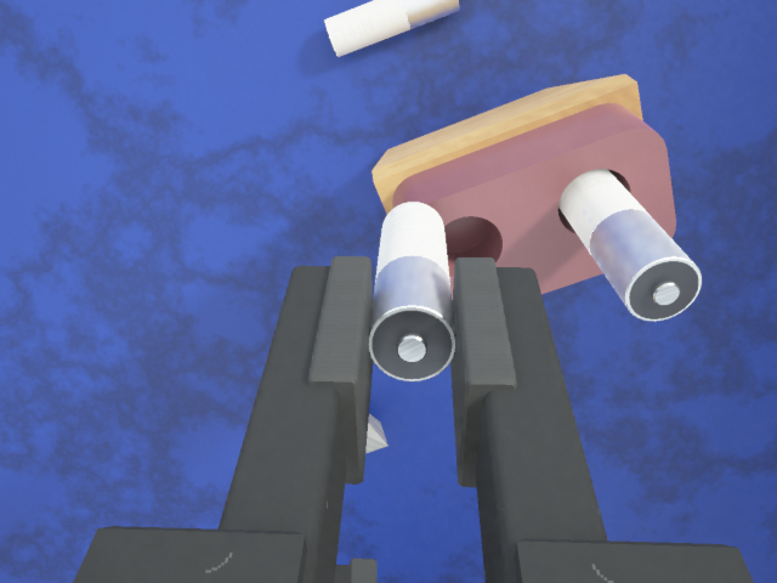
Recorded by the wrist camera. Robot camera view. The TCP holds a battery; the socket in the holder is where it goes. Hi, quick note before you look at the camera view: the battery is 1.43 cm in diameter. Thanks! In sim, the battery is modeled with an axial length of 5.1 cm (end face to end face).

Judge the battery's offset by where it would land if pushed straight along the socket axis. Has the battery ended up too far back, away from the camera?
No
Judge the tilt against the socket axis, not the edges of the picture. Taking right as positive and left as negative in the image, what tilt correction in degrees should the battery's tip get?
-4°
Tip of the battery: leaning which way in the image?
Right
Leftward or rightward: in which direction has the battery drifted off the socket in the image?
Leftward
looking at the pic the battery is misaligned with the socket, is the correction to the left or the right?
to the right
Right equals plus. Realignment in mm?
11.0 mm
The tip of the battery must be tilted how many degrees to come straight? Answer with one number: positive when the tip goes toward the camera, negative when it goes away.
+8°
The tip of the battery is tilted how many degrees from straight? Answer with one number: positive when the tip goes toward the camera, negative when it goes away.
-8°
